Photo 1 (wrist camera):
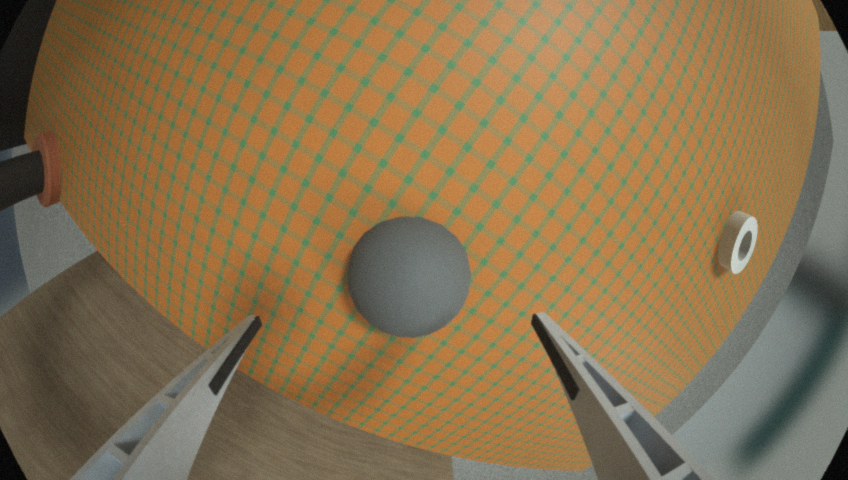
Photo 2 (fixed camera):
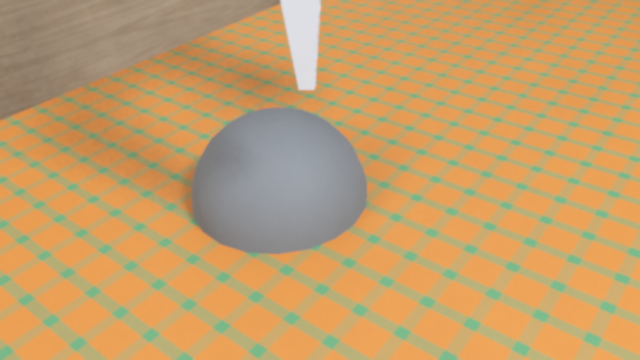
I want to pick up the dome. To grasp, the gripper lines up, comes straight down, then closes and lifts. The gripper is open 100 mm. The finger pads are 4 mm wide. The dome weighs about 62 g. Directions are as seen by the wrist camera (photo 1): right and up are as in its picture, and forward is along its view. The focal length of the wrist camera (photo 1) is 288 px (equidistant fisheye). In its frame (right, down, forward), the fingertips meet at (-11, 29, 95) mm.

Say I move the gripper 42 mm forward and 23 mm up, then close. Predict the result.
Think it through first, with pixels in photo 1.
Open fingertips: (302, 254) and (503, 250)
Their height above the table: 26 mm
Way in: clear.
The fingers overlap it by 2 mm from their tips.
They meet a corner or a slope.
That's too steep for friction to hold.
Answer: It slips out as the fingers close.

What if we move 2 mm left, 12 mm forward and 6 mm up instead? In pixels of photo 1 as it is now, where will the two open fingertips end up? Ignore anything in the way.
(269, 298) and (515, 296)

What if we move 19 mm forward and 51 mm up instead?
(281, 192) and (516, 186)

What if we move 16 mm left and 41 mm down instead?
(244, 404) and (481, 417)

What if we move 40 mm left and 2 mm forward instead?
(193, 309) and (420, 320)

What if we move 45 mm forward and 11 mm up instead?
(304, 276) and (500, 273)

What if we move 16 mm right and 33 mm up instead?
(294, 232) and (573, 227)

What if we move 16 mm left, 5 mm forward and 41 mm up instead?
(232, 214) and (487, 204)
